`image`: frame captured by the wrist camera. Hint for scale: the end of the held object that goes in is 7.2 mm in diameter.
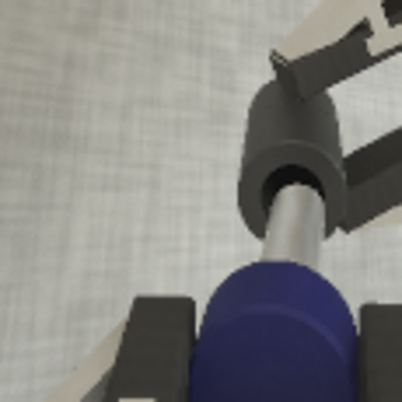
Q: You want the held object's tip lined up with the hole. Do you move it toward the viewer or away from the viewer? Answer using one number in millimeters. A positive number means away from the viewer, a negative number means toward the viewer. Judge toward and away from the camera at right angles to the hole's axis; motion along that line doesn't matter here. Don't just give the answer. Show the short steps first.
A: Tip at (298, 211), hole at (292, 196)
Gap along the axis ≈ 8.0 mm
Pushed straight in, it lands at (298, 182)
Its miss has a component of 14.8 px toward the viewer
Scale that way ≈ 6.97 px/mm
Offset = 14.8 / 6.97 = 2.1 mm
Answer: 2.1
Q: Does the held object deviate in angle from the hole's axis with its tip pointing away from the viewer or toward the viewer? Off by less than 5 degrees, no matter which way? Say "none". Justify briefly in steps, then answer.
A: If it were straight, the held object would be seen about 28° from end-on
It's seen about 28° from end-on
Its rear end leans 28 - 28 = 0°
Answer: none
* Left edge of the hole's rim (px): (260, 196)
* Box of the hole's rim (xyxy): [260, 164, 324, 229]
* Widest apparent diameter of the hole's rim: 65 px
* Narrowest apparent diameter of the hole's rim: 64 px
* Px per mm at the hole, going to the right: 6.9
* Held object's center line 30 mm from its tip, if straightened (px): (300, 378)
